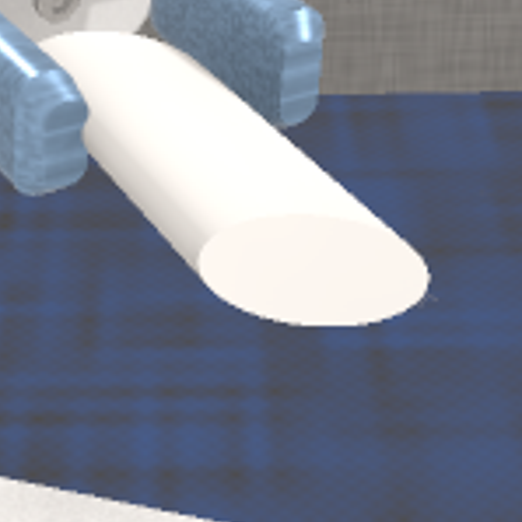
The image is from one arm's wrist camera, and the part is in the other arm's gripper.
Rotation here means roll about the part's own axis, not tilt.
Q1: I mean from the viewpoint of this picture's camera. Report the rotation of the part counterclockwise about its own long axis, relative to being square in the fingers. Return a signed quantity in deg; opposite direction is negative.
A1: -20
